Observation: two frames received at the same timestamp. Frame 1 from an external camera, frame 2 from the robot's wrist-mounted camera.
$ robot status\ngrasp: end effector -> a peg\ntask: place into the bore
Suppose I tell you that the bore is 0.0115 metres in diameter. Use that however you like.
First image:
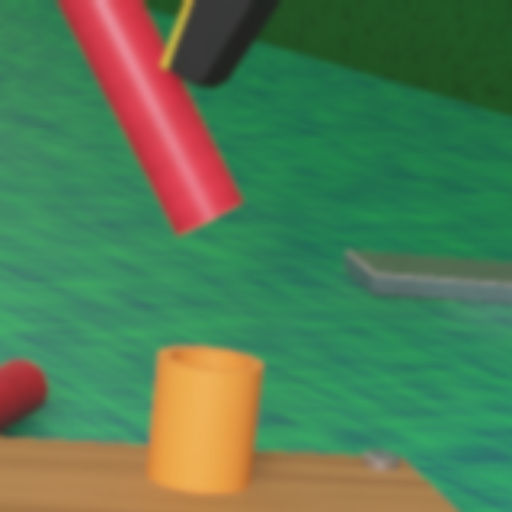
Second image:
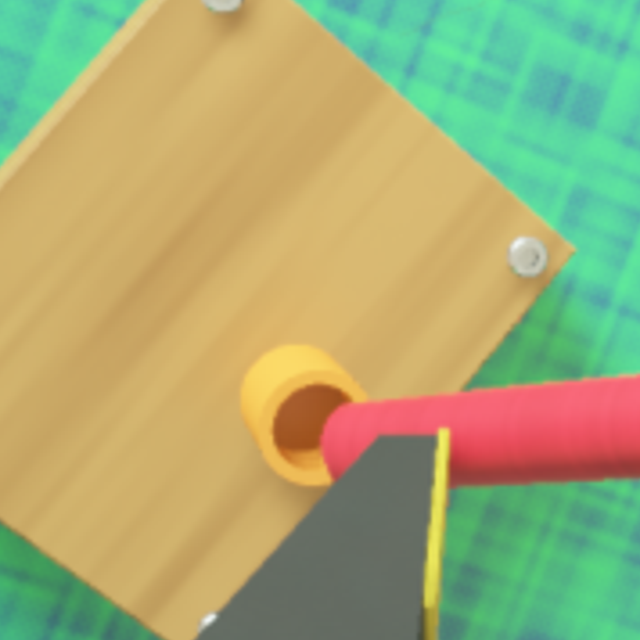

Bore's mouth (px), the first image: [211, 359]
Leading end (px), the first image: [210, 218]
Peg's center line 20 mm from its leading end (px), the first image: [142, 86]
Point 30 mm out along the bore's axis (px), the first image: [233, 146]
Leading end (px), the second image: [355, 447]
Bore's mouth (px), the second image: [316, 427]
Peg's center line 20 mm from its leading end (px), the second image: [479, 438]
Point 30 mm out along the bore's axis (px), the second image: [363, 489]
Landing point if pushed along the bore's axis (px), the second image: [325, 410]
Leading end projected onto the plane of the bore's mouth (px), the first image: [195, 359]
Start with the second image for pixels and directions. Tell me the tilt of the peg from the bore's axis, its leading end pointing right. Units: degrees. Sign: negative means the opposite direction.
-32
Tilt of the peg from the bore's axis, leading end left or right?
Left
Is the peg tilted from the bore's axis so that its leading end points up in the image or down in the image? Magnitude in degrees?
12 deg down
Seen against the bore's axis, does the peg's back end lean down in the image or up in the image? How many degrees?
12 deg up
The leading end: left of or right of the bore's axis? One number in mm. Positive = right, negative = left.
+1.1
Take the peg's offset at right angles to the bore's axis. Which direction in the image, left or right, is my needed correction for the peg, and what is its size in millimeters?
Left, 1.1 mm
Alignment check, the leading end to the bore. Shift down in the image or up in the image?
Down
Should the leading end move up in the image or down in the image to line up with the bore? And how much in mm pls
2.1 mm down
